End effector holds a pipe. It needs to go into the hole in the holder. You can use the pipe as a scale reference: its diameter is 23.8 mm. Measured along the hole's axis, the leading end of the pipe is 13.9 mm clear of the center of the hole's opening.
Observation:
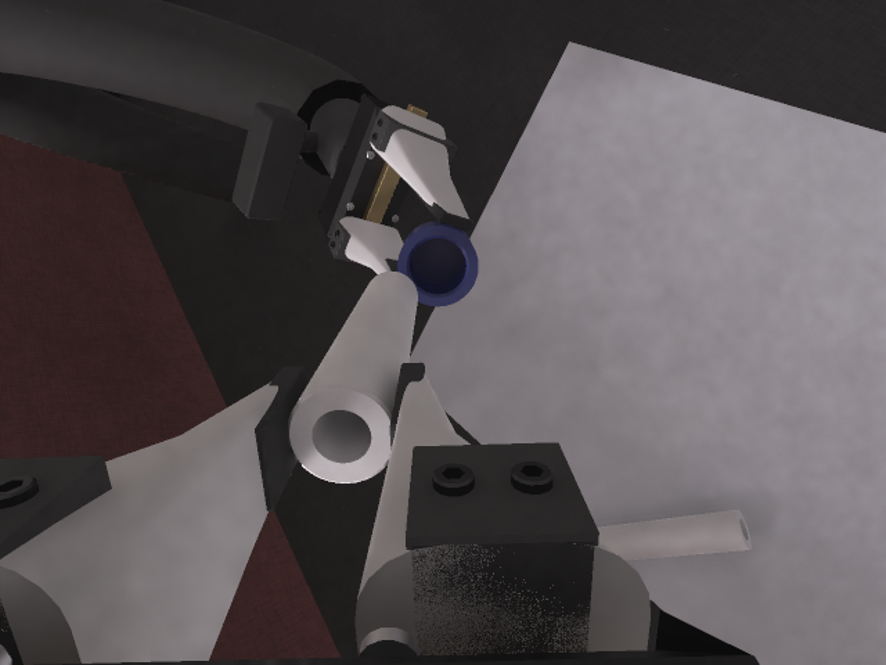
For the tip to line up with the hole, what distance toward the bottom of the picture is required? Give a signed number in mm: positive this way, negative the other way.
-11
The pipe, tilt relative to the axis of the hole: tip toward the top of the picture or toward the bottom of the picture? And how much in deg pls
0°
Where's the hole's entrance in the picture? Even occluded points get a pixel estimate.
(437, 267)
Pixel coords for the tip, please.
(391, 297)
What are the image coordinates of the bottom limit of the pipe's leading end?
(392, 322)
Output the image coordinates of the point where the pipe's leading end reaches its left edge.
(365, 297)
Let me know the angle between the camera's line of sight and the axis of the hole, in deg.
10
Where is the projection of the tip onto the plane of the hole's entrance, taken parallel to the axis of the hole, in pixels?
(394, 290)
